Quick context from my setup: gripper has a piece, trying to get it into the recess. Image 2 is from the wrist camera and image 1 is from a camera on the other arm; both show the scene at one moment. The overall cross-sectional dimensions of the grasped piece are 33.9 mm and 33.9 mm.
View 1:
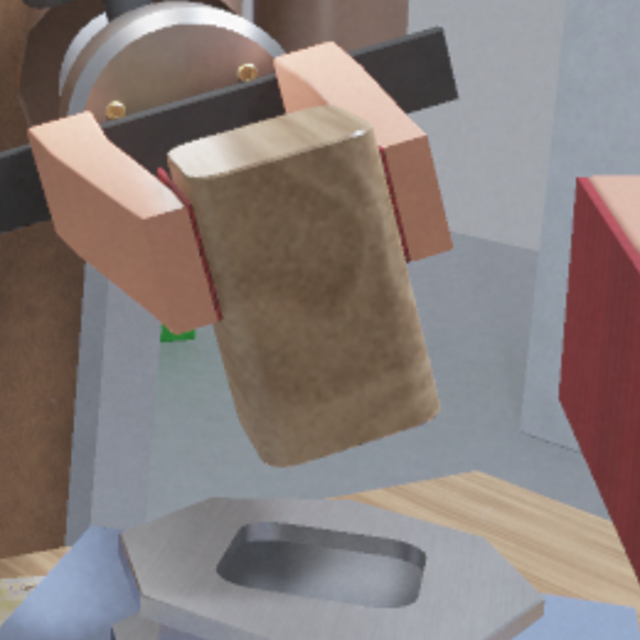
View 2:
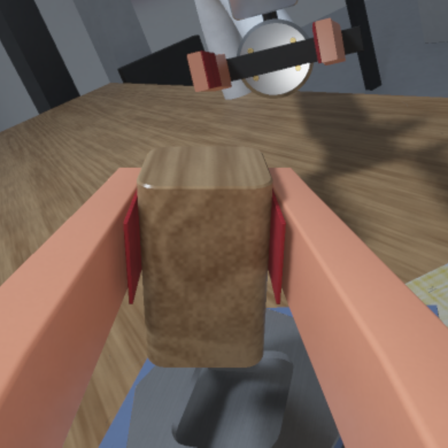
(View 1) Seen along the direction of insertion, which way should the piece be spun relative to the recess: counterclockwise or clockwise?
It should be spun clockwise.
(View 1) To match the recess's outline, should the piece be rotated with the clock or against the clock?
with
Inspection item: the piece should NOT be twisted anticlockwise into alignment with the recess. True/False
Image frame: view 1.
True
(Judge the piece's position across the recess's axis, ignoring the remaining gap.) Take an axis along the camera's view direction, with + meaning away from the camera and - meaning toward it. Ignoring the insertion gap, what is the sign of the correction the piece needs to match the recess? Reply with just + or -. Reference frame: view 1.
+
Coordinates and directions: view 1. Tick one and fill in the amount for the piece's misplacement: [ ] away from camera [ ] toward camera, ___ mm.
Toward camera, 1.4 mm
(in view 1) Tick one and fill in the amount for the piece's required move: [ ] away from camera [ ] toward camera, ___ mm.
Away from camera, 1.4 mm
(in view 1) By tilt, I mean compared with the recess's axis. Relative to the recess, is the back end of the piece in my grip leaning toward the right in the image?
No
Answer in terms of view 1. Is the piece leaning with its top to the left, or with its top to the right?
Top to the left
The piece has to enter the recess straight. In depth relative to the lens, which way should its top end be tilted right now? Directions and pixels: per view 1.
Away from the lens
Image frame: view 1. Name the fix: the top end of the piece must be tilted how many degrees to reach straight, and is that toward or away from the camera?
9 degrees away from the camera
